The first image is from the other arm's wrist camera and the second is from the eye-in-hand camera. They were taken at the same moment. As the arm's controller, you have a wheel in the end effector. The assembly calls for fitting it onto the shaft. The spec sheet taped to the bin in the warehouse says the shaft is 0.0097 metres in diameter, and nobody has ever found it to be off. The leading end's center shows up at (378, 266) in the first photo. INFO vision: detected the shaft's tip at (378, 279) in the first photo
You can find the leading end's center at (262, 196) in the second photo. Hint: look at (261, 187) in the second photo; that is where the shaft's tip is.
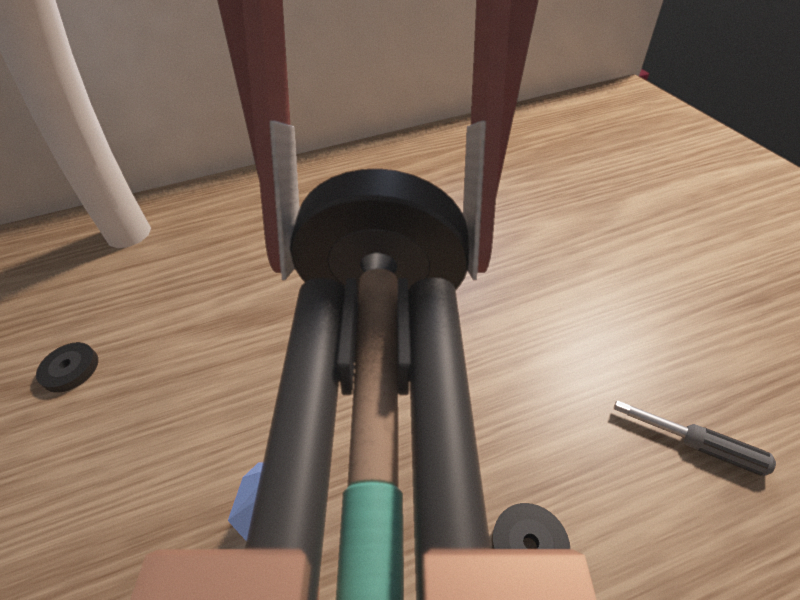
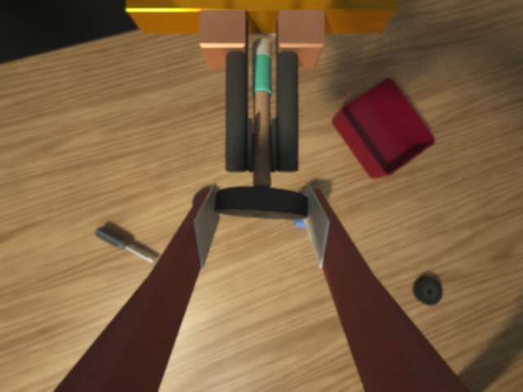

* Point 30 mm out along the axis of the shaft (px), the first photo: (380, 203)
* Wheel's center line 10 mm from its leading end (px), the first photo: (381, 238)
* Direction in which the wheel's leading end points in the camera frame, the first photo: [-0.07, 0.80, -0.59]
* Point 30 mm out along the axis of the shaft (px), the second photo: (262, 245)
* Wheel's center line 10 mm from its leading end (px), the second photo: (260, 215)
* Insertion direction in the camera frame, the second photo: [0.00, -0.99, 0.14]
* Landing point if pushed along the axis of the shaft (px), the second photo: (262, 187)
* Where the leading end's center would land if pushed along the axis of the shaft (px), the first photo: (378, 279)
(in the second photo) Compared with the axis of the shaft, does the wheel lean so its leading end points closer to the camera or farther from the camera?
Farther
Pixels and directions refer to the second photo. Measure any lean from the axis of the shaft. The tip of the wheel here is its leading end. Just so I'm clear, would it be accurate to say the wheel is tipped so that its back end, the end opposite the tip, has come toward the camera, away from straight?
Yes
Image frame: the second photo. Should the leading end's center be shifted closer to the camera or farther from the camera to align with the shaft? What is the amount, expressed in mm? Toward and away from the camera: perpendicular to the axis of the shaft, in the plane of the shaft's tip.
0.0 mm
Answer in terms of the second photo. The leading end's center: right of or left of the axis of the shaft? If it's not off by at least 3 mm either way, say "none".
none
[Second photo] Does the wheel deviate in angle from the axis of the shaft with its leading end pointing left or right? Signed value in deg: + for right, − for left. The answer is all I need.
+4
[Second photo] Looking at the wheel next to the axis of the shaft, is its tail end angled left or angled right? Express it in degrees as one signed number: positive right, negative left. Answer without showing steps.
-4
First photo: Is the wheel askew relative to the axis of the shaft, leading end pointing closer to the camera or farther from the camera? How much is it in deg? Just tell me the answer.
Farther, 2 deg
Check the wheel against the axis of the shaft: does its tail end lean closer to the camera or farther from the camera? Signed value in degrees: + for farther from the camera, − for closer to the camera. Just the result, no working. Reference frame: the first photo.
-2
